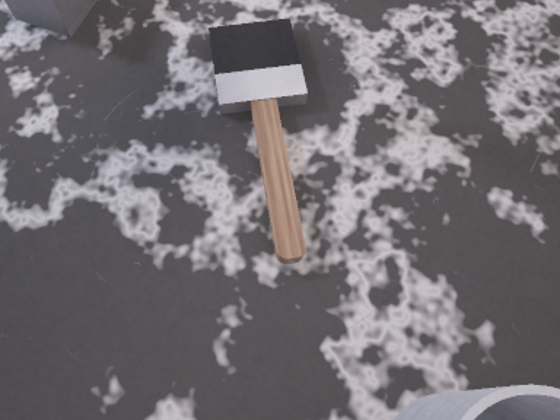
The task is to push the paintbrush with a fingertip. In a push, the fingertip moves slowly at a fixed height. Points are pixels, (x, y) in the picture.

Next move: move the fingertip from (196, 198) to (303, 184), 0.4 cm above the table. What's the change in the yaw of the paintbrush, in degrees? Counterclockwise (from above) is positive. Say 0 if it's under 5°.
16
